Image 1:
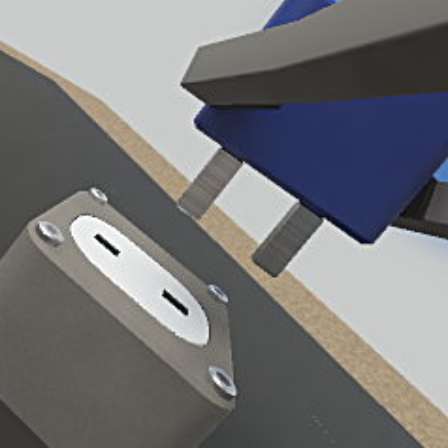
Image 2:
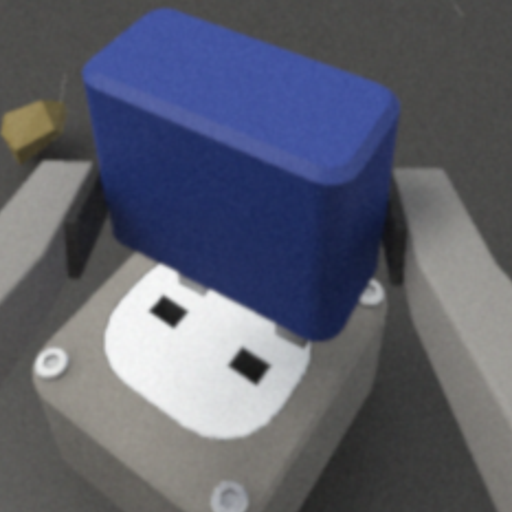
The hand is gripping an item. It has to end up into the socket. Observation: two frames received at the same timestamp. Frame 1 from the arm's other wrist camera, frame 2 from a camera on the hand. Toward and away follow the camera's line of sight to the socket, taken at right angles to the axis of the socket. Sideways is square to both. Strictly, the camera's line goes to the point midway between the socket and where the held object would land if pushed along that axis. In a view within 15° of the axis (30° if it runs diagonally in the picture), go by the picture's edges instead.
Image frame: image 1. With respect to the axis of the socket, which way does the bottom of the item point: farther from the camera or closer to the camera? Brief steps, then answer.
If it were straight, the item would be seen about 80° from end-on
It's seen about 82° from end-on
Its upper end leans 82 - 80 = 2° farther from the camera, so its bottom points closer to the camera
=> Closer
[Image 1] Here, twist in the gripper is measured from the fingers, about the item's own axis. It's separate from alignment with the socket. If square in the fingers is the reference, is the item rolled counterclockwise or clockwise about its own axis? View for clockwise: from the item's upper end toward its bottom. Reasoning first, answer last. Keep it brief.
Across its bottom, its midline runs from (175, 204) to (273, 276)
Square in the fingers, that would run from (182, 215) to (261, 263)
So it's rolled about 29° clockwise
=> Clockwise
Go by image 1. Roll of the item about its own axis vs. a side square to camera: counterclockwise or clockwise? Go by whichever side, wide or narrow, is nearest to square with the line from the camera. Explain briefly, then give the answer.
Across its bottom, its midline runs from (175, 204) to (273, 276)
Square to the camera, that would run from (176, 203) to (274, 280)
So it's rolled about 14° counterclockwise
=> Counterclockwise
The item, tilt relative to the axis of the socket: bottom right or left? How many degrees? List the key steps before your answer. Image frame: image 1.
Bottom at (223, 240)
30 mm back along its center line: (302, 142)
If it were straight, that would be at (306, 145)
The difference has a component of 4.5 px left
At about 4.6 px/mm, that's 4.5 / 4.6 = 1.0 mm
Its upper end leans asin(1.0 / 30) = 2° that way, so its bottom points right
=> Right, 2°
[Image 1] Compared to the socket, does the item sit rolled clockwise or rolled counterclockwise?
Counterclockwise
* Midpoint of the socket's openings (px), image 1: (140, 273)
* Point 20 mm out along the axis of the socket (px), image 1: (189, 214)
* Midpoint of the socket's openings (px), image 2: (207, 337)
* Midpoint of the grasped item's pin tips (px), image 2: (244, 309)
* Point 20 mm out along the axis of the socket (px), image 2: (203, 284)
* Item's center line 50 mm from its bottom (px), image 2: (238, 117)
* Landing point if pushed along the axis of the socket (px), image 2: (245, 362)
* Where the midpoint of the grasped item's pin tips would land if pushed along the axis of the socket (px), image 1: (172, 299)
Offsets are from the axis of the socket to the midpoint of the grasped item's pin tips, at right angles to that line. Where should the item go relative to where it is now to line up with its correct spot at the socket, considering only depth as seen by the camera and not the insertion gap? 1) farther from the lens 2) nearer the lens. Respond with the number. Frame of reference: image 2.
1
